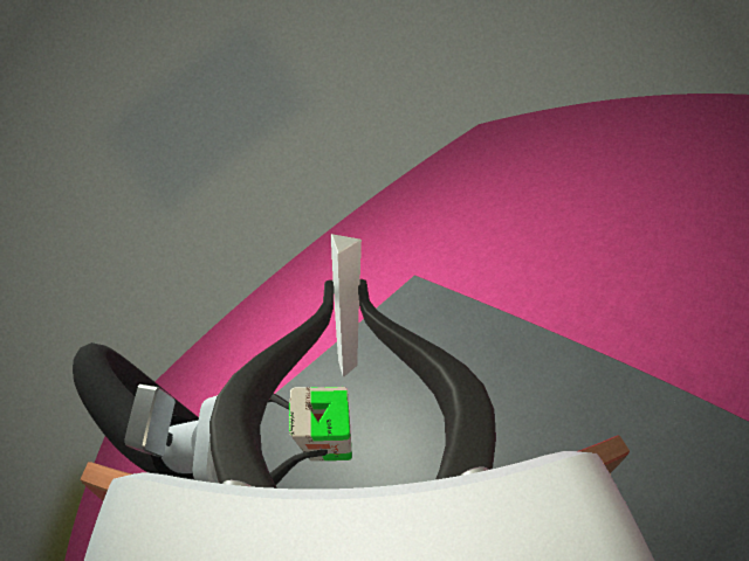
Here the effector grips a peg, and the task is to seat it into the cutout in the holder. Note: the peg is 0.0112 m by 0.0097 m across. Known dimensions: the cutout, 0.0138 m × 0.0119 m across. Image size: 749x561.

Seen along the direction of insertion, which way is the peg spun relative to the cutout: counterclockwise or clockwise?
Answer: It's spun clockwise.
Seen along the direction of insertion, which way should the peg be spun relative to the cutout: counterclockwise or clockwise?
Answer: It should be spun counterclockwise.
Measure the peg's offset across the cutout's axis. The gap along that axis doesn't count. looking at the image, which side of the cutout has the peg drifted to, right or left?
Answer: right
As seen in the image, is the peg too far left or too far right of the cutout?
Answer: Too far right
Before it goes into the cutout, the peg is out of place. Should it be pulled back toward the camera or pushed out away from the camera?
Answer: Pulled back
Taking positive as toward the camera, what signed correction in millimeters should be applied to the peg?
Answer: +18 mm
